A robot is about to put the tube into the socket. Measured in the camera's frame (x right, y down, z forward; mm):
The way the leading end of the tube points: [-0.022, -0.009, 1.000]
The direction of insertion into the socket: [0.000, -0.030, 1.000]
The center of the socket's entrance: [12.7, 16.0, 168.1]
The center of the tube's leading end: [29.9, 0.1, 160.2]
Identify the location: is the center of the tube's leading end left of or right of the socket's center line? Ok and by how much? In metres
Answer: right, 0.017 m
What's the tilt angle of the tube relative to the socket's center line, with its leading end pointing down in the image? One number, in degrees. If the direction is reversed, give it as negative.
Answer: 1
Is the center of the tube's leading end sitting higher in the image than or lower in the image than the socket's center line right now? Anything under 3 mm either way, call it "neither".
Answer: higher
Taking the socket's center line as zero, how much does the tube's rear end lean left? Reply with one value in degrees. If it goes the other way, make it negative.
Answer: -1
